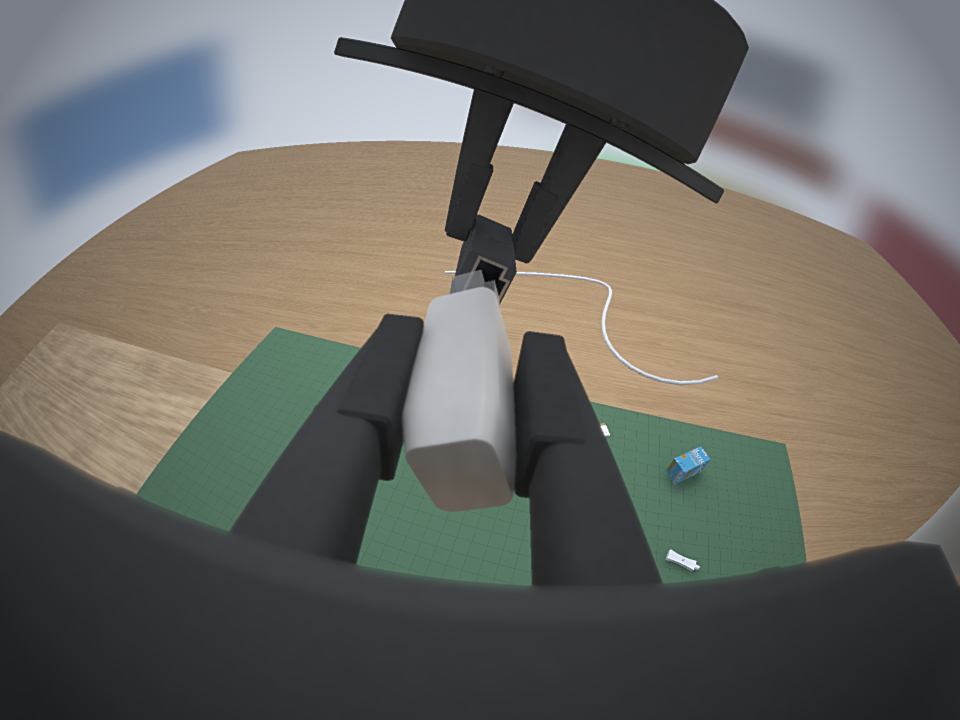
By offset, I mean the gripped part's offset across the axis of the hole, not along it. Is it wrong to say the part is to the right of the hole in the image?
Yes
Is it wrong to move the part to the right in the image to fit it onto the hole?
No
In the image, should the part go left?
No
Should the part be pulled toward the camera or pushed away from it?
pushed
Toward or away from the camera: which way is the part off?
Toward the camera
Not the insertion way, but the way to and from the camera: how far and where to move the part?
4.1 mm farther from the camera
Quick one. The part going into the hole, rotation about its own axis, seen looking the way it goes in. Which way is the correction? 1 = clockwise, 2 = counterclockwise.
1
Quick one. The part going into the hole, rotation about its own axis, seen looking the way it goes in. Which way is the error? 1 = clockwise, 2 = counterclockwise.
2
